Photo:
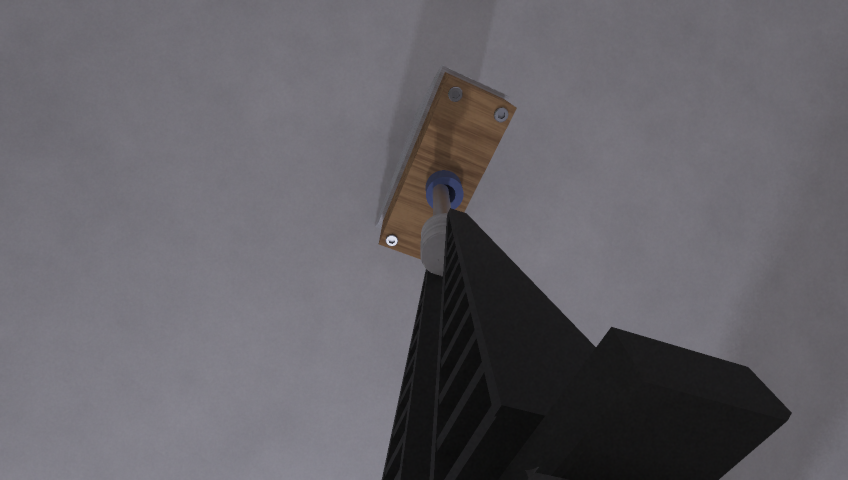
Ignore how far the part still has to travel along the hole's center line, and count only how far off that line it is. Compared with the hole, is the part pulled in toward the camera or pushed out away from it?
Pulled in
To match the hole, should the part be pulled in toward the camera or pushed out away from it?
Pushed out
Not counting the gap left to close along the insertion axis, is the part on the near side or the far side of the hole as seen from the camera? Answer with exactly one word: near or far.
near
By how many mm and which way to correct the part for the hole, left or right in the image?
1.7 mm right
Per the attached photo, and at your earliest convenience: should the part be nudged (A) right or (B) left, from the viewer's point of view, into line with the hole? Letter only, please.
A
